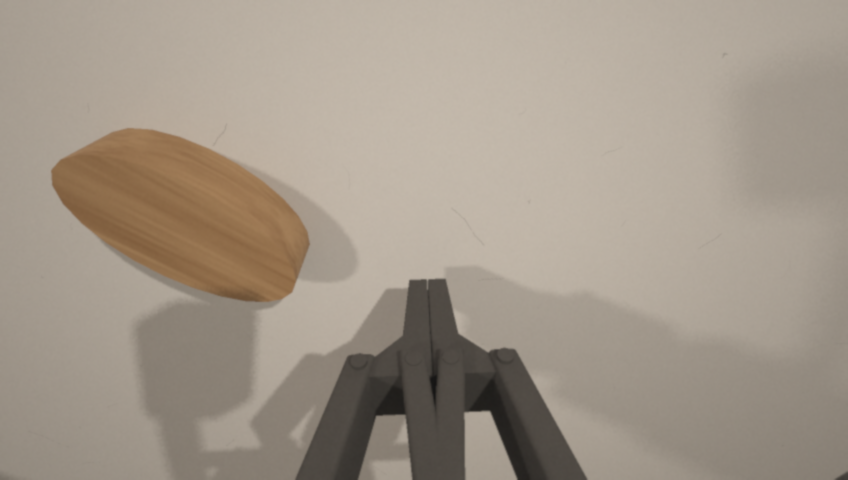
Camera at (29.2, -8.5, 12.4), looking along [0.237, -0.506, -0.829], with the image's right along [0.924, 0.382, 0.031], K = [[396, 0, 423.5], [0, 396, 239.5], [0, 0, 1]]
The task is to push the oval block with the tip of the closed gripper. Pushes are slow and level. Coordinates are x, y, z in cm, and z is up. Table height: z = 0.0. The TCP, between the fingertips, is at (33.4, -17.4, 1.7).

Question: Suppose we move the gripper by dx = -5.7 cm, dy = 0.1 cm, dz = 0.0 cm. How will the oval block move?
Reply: It slides along with almost no turn.

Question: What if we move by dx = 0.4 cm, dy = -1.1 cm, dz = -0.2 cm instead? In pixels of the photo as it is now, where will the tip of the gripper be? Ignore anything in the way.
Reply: (427, 318)

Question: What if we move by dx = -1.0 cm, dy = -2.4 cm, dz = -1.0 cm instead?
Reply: (382, 317)

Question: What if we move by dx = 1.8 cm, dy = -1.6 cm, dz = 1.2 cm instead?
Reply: (456, 364)
